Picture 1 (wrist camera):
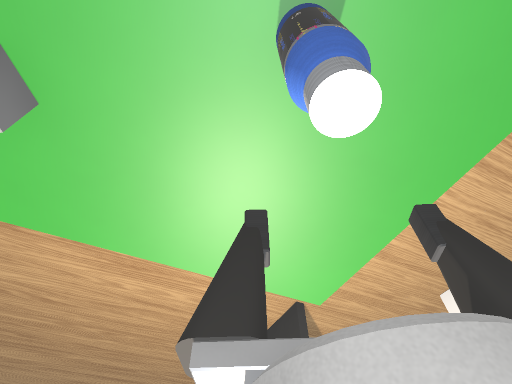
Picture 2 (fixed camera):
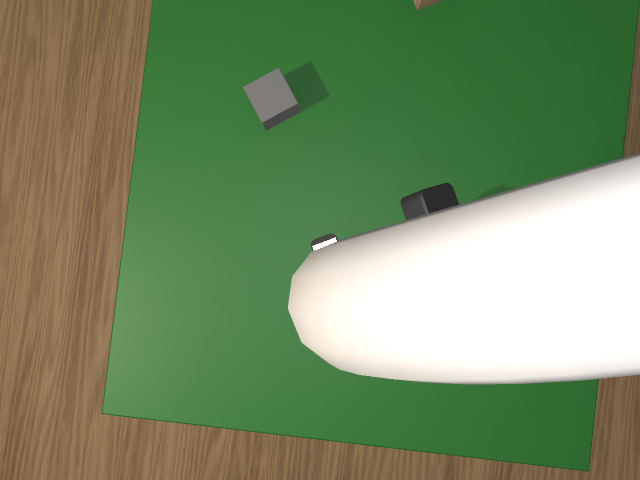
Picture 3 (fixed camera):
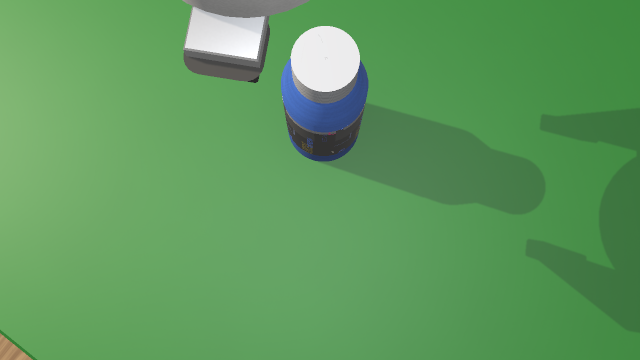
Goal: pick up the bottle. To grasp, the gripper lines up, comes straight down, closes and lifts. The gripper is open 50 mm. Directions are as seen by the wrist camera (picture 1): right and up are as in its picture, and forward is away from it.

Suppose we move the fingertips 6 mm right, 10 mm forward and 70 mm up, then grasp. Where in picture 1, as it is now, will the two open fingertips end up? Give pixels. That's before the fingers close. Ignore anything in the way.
(282, 30) and (414, 25)

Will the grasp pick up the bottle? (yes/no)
no
